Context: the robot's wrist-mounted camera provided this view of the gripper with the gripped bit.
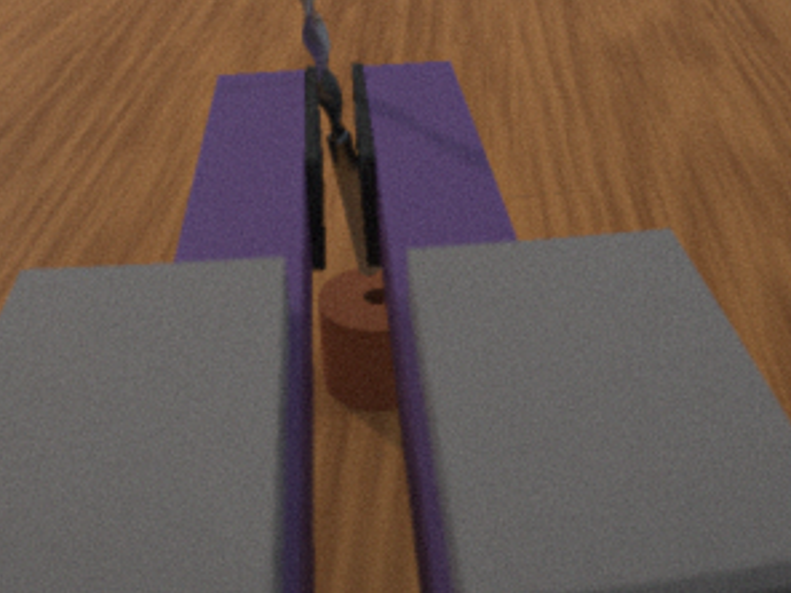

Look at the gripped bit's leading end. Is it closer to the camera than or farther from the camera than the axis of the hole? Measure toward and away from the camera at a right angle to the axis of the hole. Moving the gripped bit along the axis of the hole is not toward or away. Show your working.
Lower end at x=370, y=270, hole at x=377, y=296
Gap along the axis ≈ 8.1 mm
Pushed straight in, it lands at x=372, y=317
Its miss has a component of 20.8 px closer to the camera
Scale that way ≈ 3.73 px/mm
Offset = 20.8 / 3.73 = 5.6 mm
=> closer
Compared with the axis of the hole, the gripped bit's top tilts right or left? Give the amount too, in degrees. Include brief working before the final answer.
Lower end at x=370, y=270
30 mm back along its center line: x=326, y=86
If it were straight, that would be at x=361, y=71
The difference has a component of 35.0 px left
At about 7.81 px/mm, that's 35.0 / 7.81 = 4.5 mm
Its top leans asin(4.5 / 30) = 9° that way, so its lower end points right
=> left, 9°
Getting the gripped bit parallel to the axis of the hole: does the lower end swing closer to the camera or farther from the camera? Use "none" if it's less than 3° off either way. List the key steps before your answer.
If it were straight, the gripped bit would be seen about 58° from end-on
It's seen about 52° from end-on
Its top leans 58 - 52 = 6° closer to the camera, so its lower end points farther from the camera
=> closer
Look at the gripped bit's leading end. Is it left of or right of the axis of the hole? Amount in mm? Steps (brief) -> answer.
Lower end at x=370, y=270, hole at x=377, y=296
Gap along the axis ≈ 8.1 mm
Pushed straight in, it lands at x=372, y=317
Its miss has a component of 6.4 px left
Scale that way ≈ 6.78 px/mm
Offset = 6.4 / 6.78 = 0.9 mm
=> left, 0.9 mm
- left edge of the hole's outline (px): x=363, y=296
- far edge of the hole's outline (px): x=377, y=288
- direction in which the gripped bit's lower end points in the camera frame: [0.20, 0.85, 0.49]
